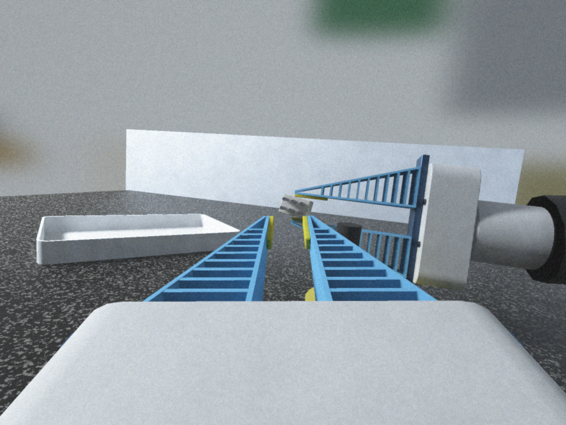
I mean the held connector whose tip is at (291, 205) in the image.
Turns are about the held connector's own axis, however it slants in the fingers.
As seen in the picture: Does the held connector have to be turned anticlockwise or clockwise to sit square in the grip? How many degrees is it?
8.5 degrees anticlockwise
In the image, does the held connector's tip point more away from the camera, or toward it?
toward
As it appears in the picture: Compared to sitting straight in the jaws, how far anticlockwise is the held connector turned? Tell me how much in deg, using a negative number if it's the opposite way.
-8.5
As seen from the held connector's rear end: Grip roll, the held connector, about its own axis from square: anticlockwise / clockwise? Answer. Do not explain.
anticlockwise
